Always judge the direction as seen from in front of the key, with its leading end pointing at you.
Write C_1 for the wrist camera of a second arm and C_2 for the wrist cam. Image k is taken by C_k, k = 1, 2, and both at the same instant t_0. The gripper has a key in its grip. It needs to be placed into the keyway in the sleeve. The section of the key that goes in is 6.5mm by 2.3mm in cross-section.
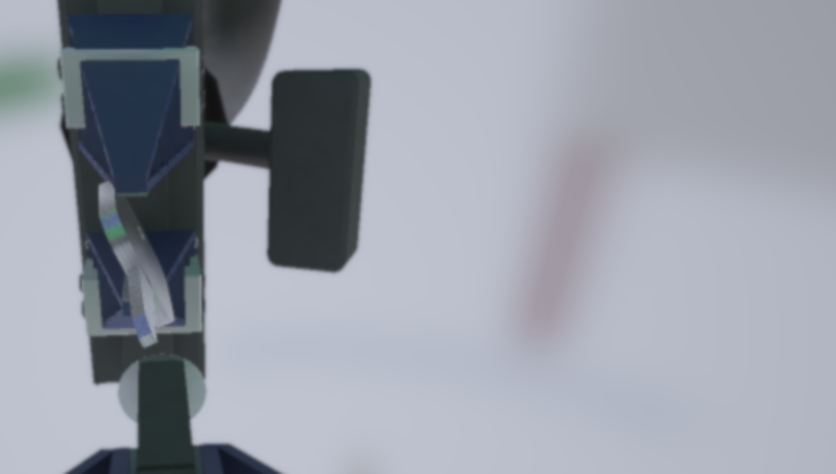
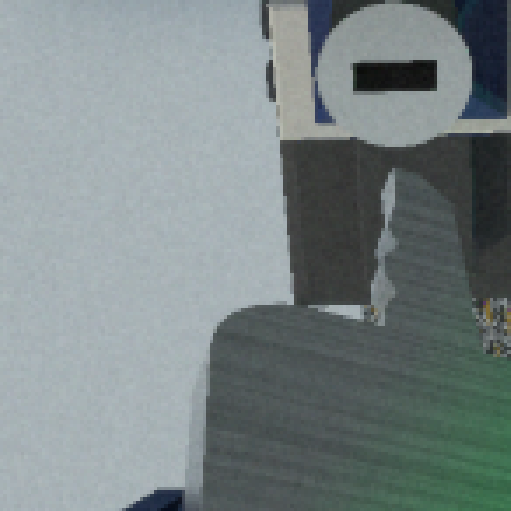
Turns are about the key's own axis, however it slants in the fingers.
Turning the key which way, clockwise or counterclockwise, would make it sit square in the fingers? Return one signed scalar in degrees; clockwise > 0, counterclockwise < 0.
23

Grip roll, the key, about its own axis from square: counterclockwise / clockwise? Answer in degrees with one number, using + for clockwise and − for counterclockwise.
-23
